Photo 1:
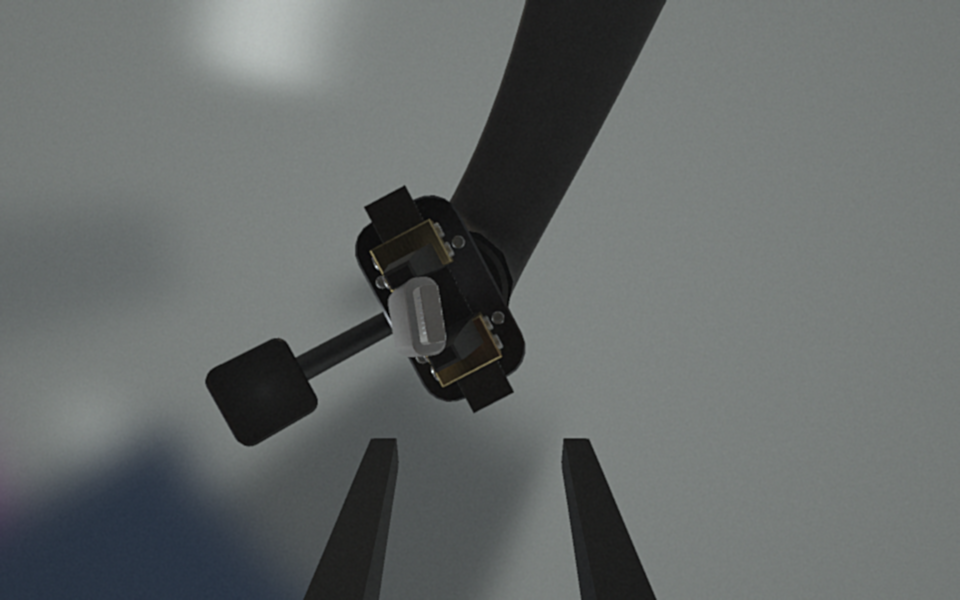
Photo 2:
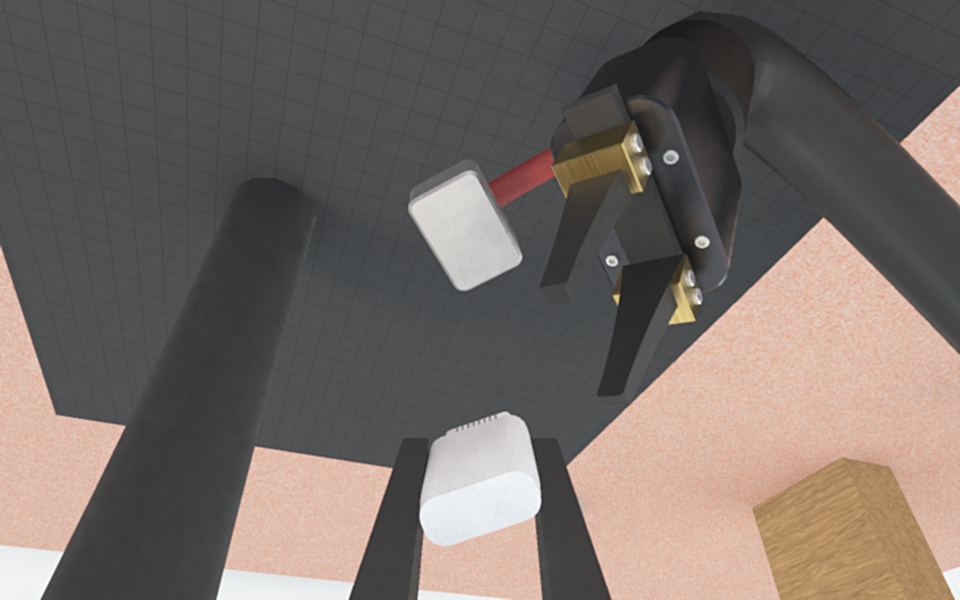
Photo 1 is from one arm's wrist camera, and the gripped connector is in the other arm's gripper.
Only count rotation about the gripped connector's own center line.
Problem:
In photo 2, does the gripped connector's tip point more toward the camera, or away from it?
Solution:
Away
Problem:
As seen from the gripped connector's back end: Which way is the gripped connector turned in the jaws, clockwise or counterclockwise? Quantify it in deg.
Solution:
Counterclockwise, 20°
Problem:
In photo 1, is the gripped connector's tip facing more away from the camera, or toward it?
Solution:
Toward
